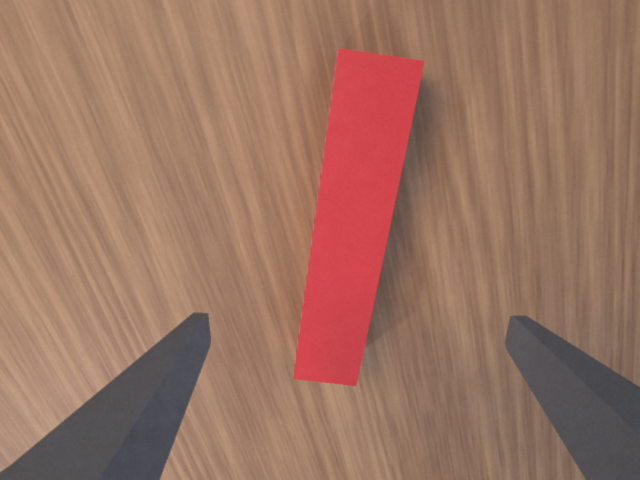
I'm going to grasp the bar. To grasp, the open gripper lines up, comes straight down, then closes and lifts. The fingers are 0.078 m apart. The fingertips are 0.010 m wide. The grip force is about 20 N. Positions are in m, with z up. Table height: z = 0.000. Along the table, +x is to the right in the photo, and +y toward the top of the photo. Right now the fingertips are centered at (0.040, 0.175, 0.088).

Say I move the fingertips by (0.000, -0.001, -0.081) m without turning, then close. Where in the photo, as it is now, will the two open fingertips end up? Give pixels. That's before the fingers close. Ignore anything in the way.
(256, 229) and (427, 230)

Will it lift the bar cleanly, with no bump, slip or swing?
Yes.

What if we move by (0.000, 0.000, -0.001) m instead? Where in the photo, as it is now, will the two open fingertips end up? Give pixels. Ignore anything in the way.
(210, 324) and (505, 327)

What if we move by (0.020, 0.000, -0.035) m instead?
(294, 269) and (519, 271)
